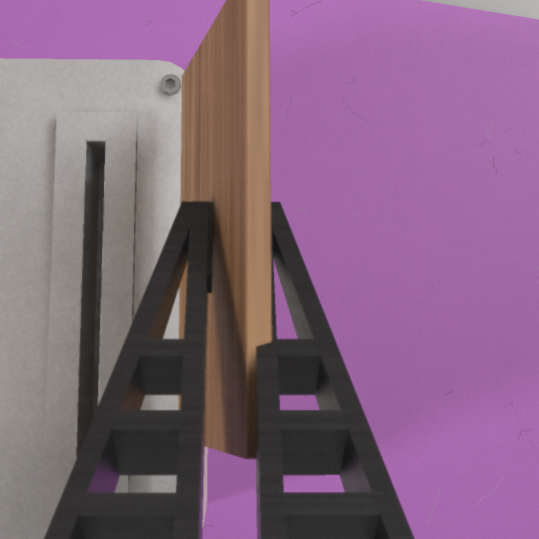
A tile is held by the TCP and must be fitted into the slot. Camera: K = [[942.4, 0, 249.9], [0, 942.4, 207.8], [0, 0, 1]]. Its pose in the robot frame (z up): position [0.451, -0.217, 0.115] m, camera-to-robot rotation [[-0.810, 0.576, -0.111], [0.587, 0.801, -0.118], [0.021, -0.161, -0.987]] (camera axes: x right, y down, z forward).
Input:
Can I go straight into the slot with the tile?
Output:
Not yet. Swing the tile's rear end 13 degrees to the left, pivoting on its leading end. Shift the tile 19.6 mm to the left and 10.4 mm toward the bottom of the picture. Then guide it straight in.

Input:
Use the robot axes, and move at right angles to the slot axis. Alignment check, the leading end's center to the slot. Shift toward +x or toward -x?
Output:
+x

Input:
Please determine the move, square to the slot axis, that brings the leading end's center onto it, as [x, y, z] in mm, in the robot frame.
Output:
[22.0, -3.1, 0.0]

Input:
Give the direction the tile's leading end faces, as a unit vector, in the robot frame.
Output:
[0.20, -0.12, -0.97]

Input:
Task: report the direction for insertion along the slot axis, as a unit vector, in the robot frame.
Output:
[0.00, 0.00, -1.00]
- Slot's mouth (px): (90, 310)
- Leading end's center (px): (188, 251)
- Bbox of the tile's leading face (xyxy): [177, 76, 199, 438]
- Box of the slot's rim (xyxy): [75, 141, 105, 490]
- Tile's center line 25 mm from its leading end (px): (218, 230)
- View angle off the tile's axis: 13 degrees
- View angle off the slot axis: 9 degrees
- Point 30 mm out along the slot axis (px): (64, 300)
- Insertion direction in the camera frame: [-0.02, 0.16, 0.99]
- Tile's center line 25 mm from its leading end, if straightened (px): (182, 232)
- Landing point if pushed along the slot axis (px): (191, 257)
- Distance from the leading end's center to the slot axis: 22.2 mm
